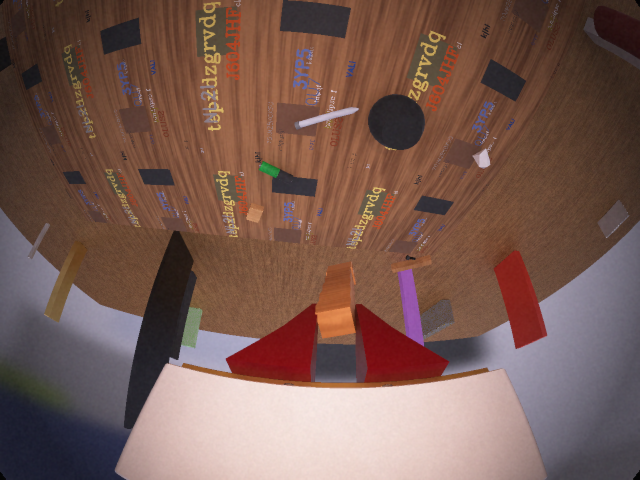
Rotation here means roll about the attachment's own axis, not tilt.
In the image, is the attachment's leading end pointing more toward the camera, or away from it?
Away

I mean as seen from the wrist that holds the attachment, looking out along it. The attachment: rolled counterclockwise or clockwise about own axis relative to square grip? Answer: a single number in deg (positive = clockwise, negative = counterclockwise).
-15

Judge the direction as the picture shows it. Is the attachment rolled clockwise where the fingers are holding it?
No

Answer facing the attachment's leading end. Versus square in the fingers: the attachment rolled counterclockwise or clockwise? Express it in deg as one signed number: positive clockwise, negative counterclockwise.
+15
